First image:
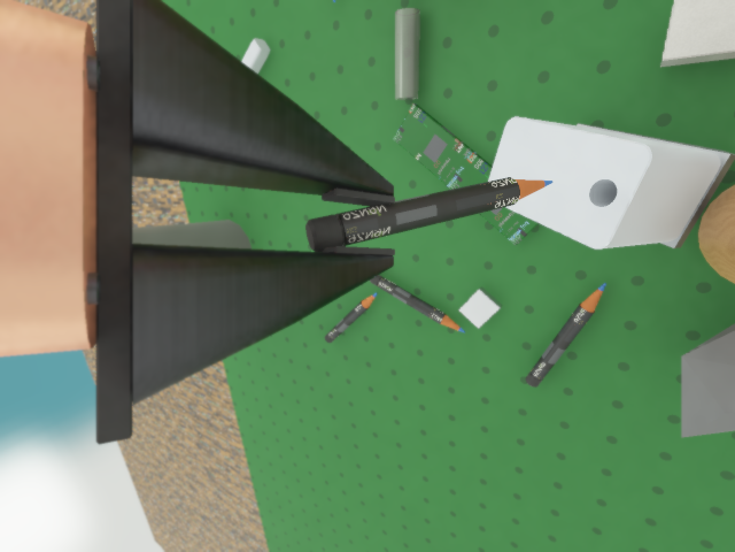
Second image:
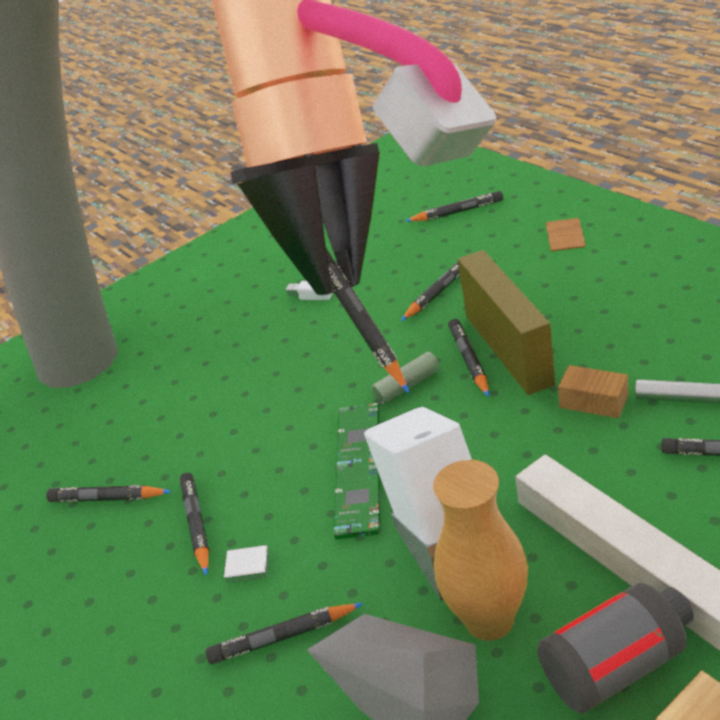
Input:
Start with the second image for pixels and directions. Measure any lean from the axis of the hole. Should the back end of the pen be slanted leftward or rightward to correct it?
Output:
It should be slanted rightward.
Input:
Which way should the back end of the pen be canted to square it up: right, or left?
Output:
It should be canted right.
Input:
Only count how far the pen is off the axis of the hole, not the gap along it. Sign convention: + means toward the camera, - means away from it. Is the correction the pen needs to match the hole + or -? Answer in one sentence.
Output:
The correction is +.
